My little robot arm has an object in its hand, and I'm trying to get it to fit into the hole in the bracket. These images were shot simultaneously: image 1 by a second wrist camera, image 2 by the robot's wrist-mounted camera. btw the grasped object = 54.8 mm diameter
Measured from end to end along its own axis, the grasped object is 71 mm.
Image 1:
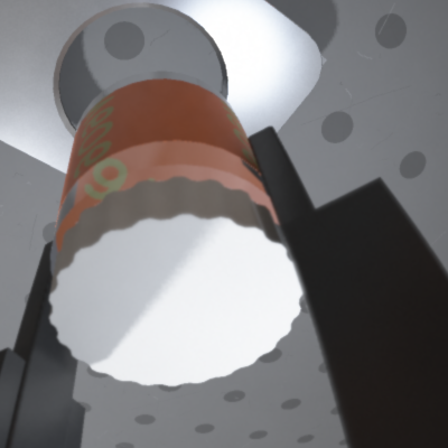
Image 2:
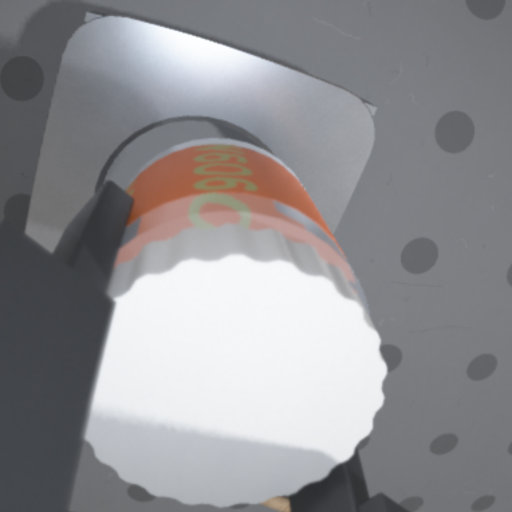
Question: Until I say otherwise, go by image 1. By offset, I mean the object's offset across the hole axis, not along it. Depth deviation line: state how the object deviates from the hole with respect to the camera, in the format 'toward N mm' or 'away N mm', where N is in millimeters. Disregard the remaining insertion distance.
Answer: away 8.9 mm
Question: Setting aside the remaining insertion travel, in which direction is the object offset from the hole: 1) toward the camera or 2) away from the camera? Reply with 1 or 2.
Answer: 2
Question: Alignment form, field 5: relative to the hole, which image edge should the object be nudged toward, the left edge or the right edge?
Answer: Left edge
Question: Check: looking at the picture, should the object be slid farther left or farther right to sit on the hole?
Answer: Farther left
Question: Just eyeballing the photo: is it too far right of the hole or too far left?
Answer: It's too far right.
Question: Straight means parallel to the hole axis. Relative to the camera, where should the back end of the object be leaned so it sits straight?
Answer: Toward the camera
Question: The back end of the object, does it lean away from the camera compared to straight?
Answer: Yes
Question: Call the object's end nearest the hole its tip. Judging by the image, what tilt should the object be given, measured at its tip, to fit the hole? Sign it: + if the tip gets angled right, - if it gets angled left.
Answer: 2°
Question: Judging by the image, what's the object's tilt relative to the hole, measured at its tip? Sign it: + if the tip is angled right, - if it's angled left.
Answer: -2°
